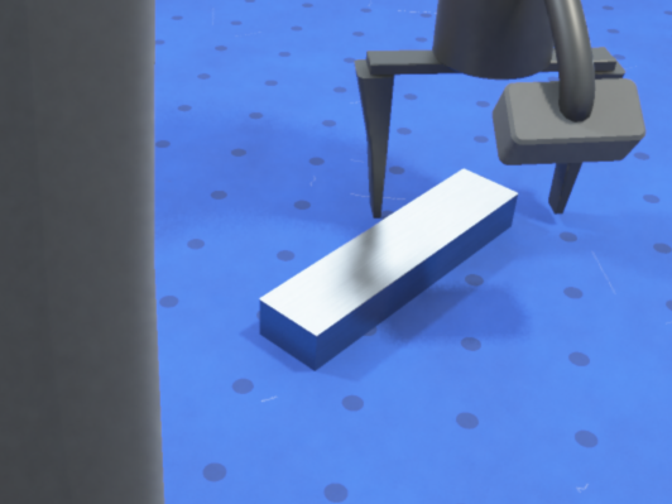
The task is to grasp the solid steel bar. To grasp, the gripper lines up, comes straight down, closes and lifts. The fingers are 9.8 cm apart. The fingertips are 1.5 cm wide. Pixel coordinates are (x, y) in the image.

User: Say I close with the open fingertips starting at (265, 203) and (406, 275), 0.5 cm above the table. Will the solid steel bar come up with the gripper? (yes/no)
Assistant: no
